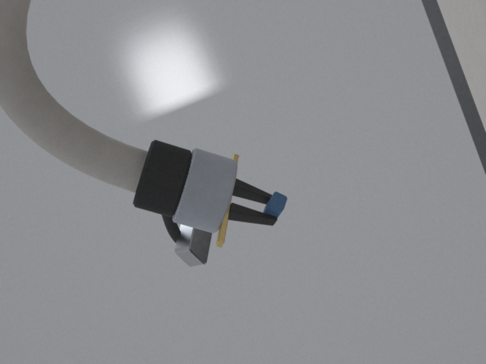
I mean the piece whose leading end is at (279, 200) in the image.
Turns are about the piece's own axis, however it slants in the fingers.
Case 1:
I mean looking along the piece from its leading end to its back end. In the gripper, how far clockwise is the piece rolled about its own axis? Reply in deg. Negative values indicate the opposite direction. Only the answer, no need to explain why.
11.2
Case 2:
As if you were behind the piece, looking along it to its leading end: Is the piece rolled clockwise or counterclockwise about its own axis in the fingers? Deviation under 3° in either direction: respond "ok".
Counterclockwise
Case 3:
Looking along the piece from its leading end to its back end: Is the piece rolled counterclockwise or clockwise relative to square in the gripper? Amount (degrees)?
Clockwise, 11.2°
